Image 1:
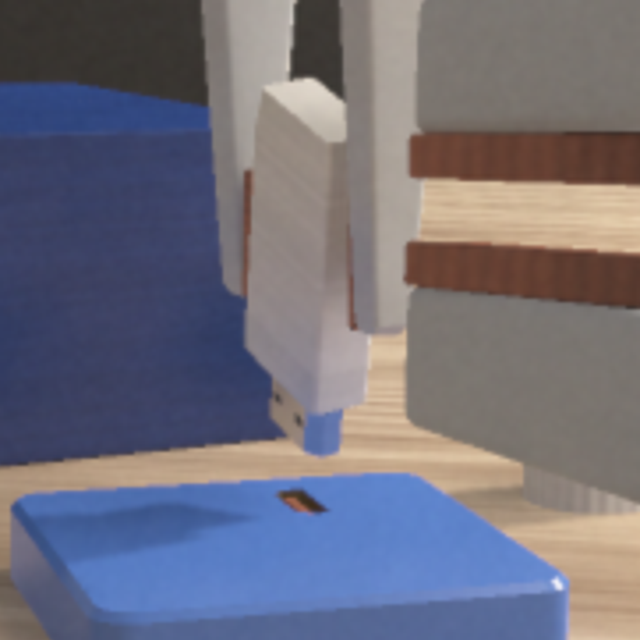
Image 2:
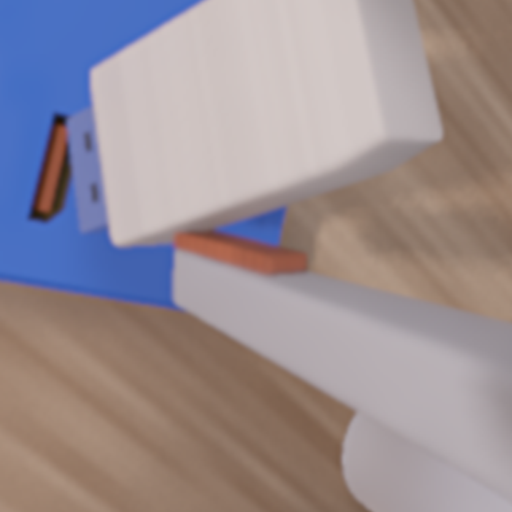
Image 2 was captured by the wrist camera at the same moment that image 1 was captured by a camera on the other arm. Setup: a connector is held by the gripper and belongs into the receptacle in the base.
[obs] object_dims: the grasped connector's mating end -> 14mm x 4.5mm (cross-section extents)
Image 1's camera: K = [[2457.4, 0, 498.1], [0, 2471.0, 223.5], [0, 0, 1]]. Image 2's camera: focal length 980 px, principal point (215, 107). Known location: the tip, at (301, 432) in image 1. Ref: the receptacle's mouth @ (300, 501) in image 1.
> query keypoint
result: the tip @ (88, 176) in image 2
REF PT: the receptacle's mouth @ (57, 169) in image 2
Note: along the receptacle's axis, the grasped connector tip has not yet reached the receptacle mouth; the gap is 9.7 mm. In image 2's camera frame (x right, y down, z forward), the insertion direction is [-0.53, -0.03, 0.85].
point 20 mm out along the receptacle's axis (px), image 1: (302, 358)
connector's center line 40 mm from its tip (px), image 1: (316, 172)
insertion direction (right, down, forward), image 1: [-0.02, 0.99, 0.12]
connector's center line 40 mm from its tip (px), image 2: (319, 69)
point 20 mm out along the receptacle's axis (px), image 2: (126, 184)
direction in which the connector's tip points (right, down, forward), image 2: [-0.62, 0.30, 0.72]
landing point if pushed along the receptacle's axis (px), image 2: (56, 169)
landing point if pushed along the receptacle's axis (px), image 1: (300, 501)

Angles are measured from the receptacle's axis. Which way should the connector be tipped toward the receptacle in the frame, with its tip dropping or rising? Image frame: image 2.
rising

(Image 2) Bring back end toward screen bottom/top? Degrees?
Toward screen bottom, 20°

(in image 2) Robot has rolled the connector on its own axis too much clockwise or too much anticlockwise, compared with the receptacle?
anticlockwise

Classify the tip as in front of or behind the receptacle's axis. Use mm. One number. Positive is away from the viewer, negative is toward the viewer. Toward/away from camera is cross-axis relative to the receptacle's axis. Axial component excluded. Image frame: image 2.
0.0

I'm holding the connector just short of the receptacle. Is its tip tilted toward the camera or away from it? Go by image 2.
Toward the camera.

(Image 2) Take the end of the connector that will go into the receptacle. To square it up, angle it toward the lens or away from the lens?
Away from the lens
